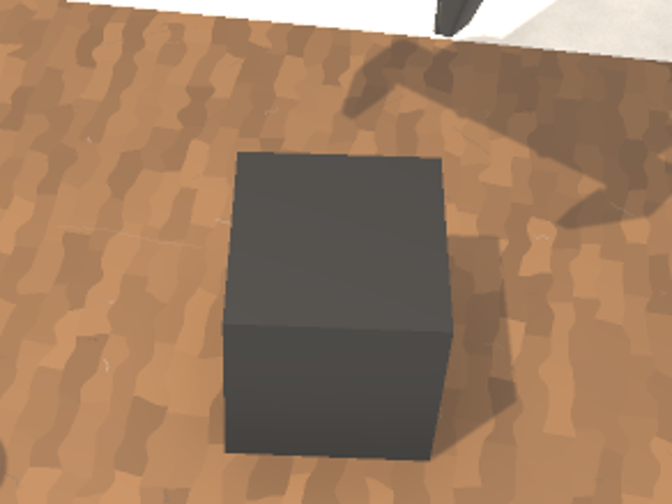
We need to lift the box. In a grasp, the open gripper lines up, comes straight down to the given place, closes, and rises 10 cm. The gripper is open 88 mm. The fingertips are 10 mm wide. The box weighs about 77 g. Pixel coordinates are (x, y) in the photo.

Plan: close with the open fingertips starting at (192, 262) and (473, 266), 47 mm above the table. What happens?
It's held firmly, and lifts cleanly.
